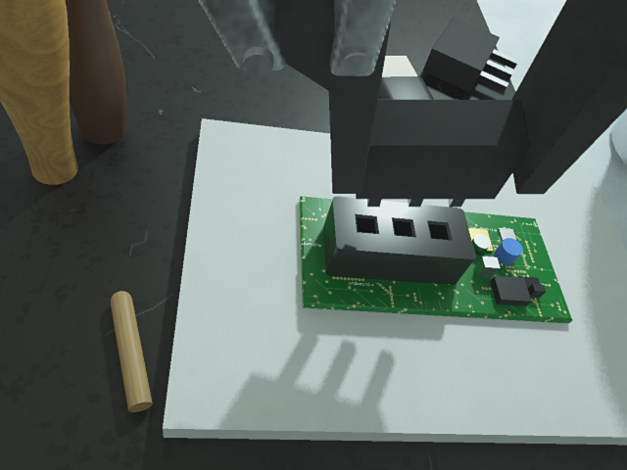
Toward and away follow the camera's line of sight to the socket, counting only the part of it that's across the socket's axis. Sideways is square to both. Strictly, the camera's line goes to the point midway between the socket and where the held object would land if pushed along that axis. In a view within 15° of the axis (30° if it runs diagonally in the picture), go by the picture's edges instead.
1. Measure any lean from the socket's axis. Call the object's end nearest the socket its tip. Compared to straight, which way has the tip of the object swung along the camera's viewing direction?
Away from the camera
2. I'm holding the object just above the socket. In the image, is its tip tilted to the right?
Yes
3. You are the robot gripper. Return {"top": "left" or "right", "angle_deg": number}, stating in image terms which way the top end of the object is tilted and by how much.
{"top": "left", "angle_deg": 3}
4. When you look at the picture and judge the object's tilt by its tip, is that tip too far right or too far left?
The tip is too far right.
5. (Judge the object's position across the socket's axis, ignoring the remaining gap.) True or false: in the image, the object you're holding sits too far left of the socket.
True
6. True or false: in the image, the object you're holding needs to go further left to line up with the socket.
False
